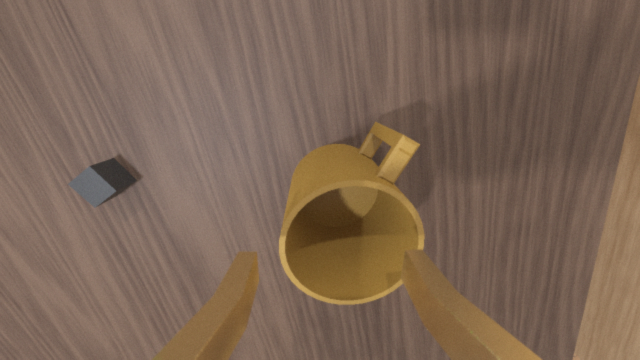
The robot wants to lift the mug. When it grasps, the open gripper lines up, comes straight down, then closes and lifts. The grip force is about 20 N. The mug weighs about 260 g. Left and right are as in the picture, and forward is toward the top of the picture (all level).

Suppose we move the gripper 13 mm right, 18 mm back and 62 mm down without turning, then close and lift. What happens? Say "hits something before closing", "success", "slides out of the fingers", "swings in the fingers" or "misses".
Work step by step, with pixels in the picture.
Open fingertips: [295, 229] and [387, 228]
Their height above the table: 66 mm
Way in: a finger hits the mug at [283, 267].
Answer: hits something before closing
